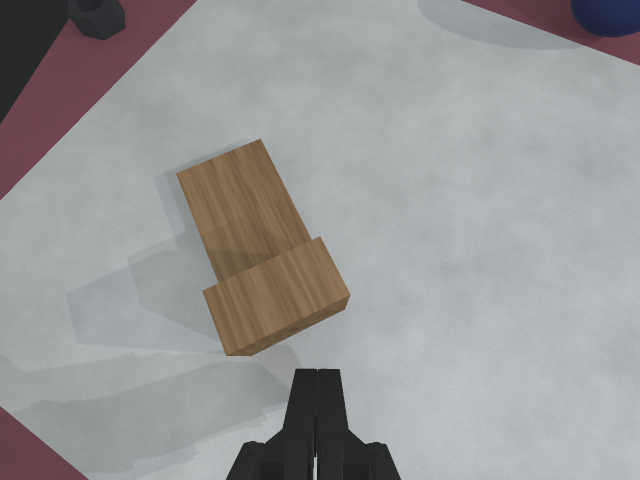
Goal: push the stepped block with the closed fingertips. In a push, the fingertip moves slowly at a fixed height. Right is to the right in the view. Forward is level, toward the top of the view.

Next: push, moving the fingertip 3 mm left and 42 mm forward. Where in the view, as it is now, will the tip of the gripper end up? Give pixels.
(313, 297)

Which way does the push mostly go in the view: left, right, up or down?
up

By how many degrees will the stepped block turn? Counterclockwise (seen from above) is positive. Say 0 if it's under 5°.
10

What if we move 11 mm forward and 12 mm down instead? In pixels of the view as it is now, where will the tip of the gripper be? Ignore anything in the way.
(318, 363)

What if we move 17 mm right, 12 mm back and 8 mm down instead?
(352, 414)

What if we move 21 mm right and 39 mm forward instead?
(358, 305)

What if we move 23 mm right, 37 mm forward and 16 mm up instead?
(366, 303)

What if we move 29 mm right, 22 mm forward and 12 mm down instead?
(373, 339)
